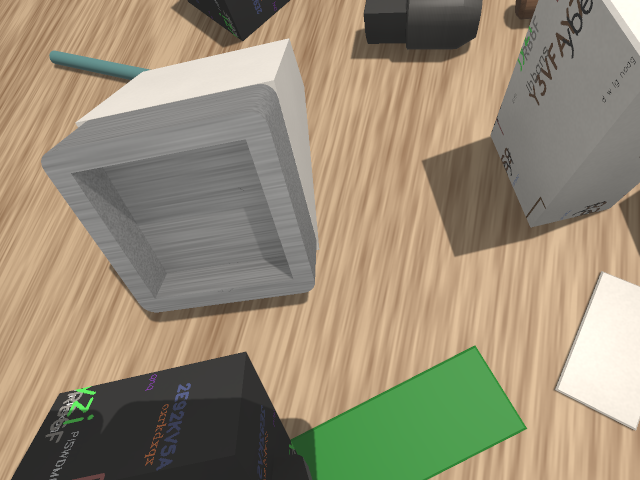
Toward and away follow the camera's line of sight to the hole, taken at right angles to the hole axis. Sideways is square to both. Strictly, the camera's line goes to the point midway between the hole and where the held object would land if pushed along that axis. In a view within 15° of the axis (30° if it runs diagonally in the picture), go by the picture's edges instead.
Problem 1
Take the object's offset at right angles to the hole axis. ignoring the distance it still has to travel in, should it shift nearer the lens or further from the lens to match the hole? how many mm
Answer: nearer the lens, 29 mm

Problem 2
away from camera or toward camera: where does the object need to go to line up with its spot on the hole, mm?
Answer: toward camera, 29 mm

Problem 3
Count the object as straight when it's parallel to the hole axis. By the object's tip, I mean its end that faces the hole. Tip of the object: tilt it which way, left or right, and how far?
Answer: 3° to the right

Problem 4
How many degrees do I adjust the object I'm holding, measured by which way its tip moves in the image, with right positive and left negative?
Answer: 3°

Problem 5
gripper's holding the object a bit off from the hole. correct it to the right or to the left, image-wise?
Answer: to the left

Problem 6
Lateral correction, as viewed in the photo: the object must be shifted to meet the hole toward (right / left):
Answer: Left

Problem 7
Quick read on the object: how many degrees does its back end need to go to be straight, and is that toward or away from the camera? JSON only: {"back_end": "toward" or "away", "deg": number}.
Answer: {"back_end": "away", "deg": 8}

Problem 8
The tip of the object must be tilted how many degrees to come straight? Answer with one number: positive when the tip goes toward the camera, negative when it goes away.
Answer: +8°
